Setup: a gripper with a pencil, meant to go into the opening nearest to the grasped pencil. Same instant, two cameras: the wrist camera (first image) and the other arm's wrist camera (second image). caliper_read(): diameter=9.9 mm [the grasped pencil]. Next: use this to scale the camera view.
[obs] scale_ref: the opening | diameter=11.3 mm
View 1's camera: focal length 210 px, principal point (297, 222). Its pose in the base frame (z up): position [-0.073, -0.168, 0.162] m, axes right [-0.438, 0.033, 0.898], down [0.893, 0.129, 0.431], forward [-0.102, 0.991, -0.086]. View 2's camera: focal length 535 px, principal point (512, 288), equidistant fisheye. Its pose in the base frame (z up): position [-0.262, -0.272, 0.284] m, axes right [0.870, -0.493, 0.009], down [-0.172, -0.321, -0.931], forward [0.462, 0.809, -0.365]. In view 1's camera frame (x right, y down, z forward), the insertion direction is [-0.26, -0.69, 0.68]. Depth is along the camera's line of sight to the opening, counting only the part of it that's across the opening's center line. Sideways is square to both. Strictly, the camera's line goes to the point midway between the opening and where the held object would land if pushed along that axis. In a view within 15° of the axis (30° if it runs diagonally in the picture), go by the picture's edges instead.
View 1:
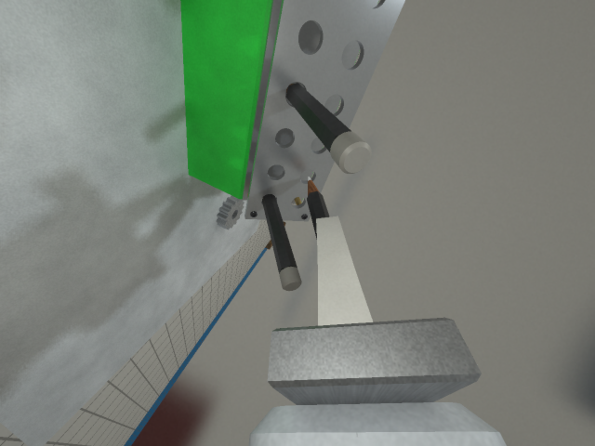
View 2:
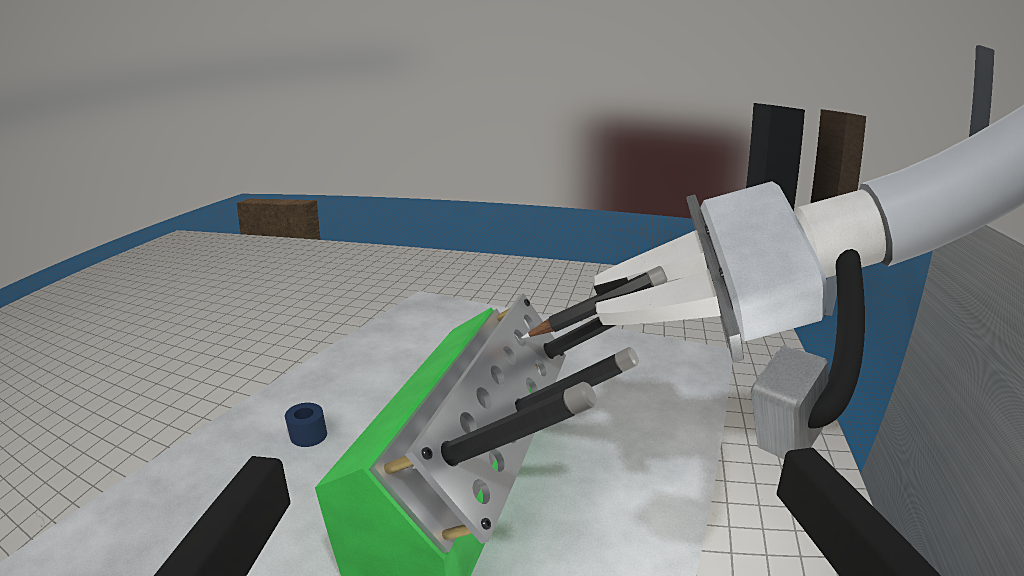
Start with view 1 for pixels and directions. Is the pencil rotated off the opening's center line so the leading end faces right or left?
Right
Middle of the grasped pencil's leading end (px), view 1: (308, 177)
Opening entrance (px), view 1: (308, 176)
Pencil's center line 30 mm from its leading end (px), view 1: (317, 208)
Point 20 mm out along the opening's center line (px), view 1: (317, 194)
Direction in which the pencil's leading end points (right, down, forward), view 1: [-0.14, -0.75, 0.65]
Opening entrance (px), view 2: (520, 338)
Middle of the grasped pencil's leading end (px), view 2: (522, 337)
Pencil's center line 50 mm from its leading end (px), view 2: (599, 303)
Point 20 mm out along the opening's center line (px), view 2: (547, 323)
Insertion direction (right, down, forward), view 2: [-0.78, 0.46, 0.42]
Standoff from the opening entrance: 1.5 mm
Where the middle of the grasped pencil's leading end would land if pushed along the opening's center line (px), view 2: (520, 338)
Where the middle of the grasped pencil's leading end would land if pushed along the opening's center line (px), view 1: (308, 175)
